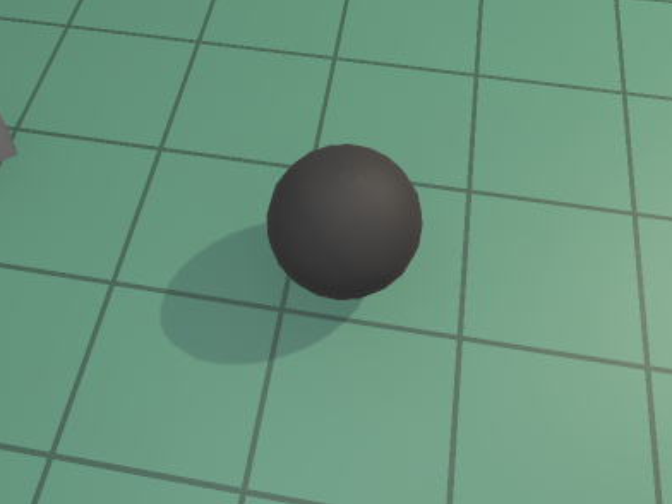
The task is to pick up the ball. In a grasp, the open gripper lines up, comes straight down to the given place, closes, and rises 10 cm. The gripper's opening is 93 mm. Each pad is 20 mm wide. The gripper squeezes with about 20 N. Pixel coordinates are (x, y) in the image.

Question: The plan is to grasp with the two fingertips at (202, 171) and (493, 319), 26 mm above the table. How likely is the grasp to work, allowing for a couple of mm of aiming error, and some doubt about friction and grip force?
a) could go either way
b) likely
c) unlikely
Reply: b
